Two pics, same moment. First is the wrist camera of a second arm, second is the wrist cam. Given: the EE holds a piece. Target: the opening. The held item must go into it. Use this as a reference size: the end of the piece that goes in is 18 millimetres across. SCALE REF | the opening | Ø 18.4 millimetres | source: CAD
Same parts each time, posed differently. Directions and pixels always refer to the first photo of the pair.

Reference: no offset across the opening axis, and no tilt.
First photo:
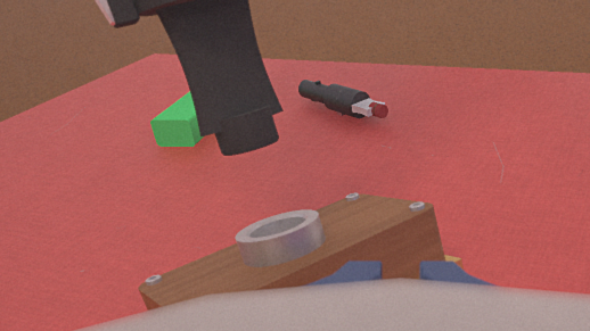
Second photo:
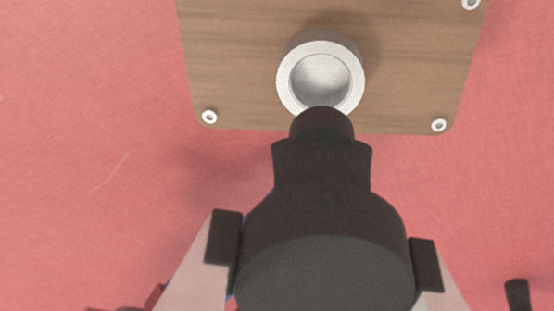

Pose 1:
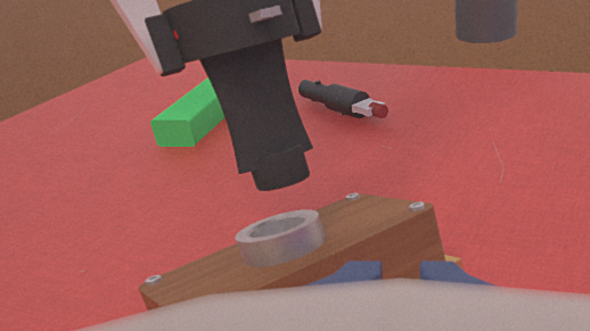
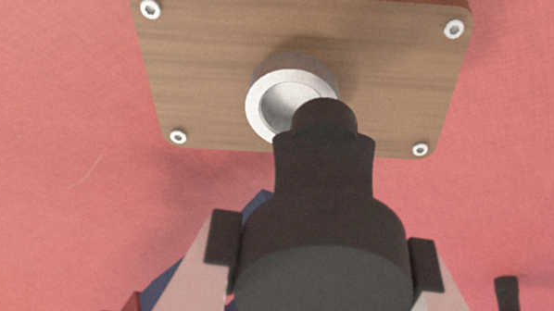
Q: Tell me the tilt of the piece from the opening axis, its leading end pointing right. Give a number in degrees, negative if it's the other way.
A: 0
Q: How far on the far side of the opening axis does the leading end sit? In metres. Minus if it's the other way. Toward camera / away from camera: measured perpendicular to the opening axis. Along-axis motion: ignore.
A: 0.008
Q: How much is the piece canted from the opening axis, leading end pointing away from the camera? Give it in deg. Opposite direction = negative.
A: 0
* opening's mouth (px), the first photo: (277, 225)
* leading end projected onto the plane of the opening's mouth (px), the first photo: (294, 213)
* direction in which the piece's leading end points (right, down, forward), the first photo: [0.23, 0.89, 0.39]

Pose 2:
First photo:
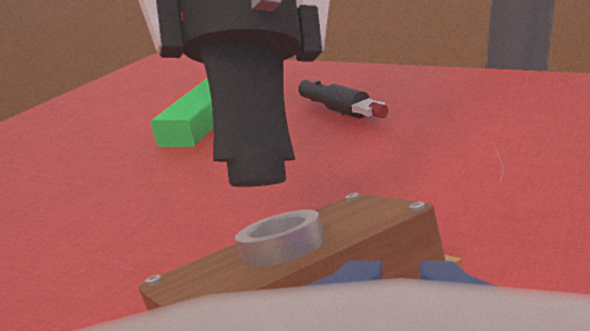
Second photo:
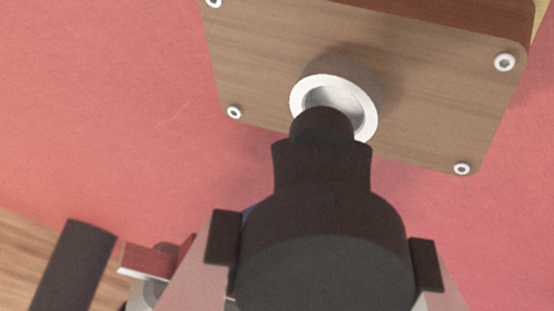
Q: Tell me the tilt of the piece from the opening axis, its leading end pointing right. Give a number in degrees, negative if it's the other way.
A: -12
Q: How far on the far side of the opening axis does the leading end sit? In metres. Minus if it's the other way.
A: 0.005
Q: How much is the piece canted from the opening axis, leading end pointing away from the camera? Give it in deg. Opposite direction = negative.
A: -18
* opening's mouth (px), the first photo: (277, 225)
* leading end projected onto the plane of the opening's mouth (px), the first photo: (271, 222)
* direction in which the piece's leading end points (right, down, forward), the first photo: [0.10, 0.99, 0.06]

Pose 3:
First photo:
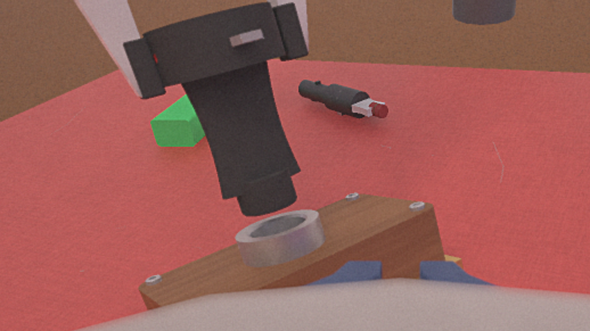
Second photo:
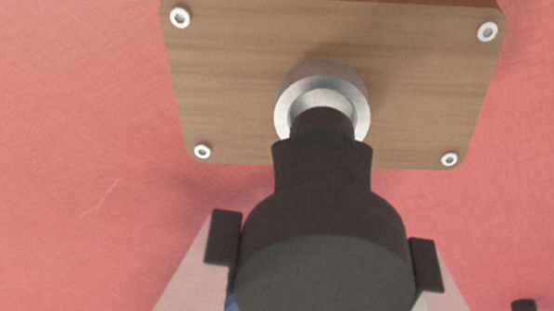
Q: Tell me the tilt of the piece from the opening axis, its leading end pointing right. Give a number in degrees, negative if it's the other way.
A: 0
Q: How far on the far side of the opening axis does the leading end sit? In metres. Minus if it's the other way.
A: 0.000
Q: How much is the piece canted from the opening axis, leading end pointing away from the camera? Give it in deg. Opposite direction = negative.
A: 0
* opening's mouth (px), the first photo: (277, 225)
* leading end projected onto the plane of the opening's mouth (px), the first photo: (276, 225)
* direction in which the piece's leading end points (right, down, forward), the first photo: [0.24, 0.89, 0.38]

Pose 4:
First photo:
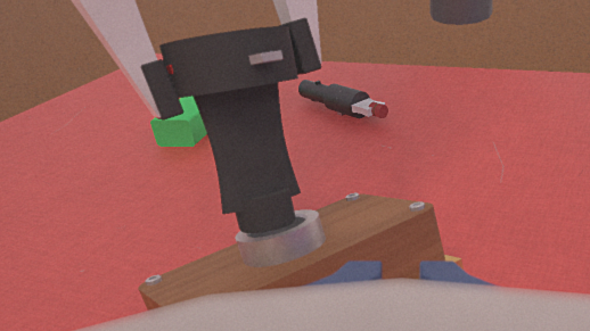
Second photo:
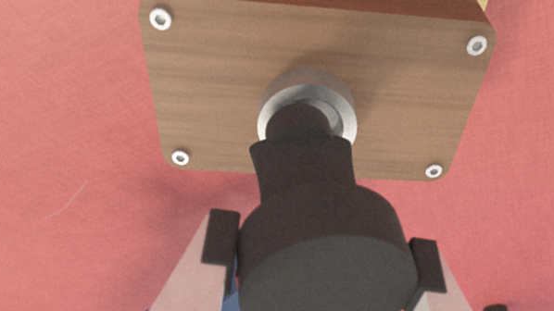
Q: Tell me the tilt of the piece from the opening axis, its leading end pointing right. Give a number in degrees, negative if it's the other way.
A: -6
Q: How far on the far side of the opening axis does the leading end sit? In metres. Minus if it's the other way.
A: -0.001
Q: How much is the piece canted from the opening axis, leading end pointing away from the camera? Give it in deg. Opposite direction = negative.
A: -2
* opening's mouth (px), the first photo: (277, 225)
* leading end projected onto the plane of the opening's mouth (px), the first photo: (269, 228)
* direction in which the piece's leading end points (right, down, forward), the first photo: [0.15, 0.93, 0.34]
